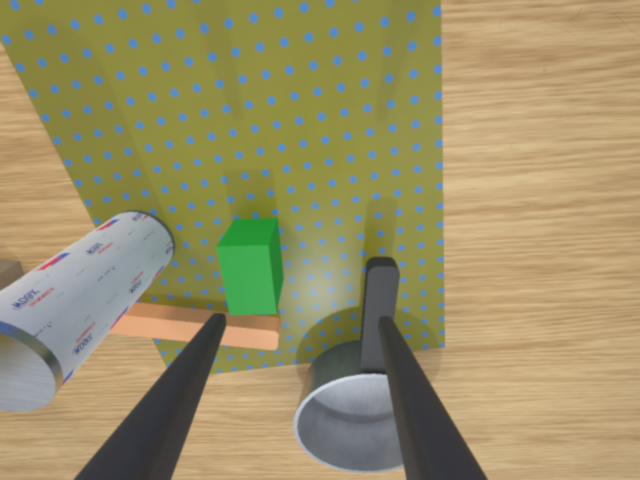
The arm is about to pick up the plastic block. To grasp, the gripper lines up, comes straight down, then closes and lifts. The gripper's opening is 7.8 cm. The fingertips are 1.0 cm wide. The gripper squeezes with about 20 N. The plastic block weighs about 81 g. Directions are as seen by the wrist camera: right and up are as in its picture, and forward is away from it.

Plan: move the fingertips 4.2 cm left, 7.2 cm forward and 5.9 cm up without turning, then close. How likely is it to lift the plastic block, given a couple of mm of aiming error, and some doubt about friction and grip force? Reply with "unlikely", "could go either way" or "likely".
unlikely

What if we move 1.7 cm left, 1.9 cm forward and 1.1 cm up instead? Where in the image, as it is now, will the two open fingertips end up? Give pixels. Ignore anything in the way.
(204, 292) and (341, 295)

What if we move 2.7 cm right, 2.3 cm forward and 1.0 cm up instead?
(282, 292) and (417, 294)

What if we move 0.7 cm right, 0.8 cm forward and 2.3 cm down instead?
(243, 358) and (388, 361)
